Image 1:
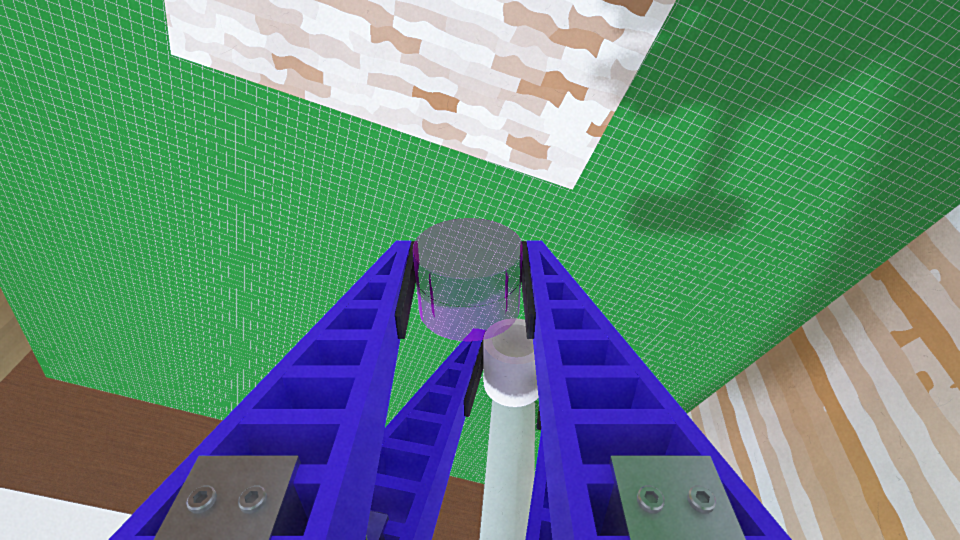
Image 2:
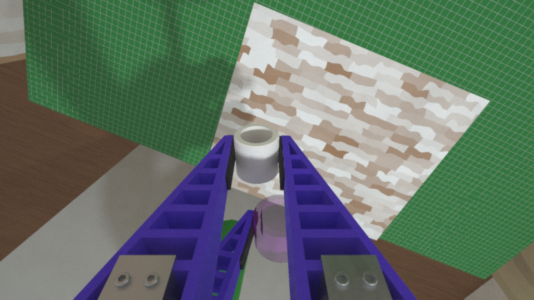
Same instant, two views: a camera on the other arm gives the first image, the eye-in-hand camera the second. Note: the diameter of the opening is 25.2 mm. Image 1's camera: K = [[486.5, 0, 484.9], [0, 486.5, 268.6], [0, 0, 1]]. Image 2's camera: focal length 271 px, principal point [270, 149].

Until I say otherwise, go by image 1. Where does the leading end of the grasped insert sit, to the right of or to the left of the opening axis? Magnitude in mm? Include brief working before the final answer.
Leading end at [515, 340], opening at [469, 305]
Gap along the axis ≈ 24.2 mm
Pushed straight in, it lands at [517, 289]
Its miss has a component of 48.2 px right
Scale that way ≈ 2.95 px/mm
Offset = 48.2 / 2.95 = 16.3 mm
So: 16.3 mm right

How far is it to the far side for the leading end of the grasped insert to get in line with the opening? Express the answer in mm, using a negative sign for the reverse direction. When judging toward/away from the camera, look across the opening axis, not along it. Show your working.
Image 1: leading end at [515, 340], opening at [469, 305]
Image 2: leading end at [257, 170], opening at [281, 214]
Let g be the gap along the axis, d the offset away from image 1's camera, and s the offset to the right in image 1
s ≈ 16.4 mm
In image 1 it looks 13.3 mm out along the axis: 0.76 g - 0.65 d + 0.04 s = 13.3
In image 2 it looks 24.1 mm out along the axis: 0.66 g + 0.74 d + 0.08 s = 24.1
Solving: g = 24.4 mm, d = 9.1 mm
So: -9.1
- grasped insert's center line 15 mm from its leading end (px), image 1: [514, 367]
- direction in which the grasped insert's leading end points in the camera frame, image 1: [-0.01, -0.81, -0.59]
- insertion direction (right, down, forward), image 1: [0.00, -0.81, -0.59]
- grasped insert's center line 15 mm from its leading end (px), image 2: [256, 148]
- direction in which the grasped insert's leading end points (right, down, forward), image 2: [-0.01, 0.82, 0.57]
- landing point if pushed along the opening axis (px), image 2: [257, 199]
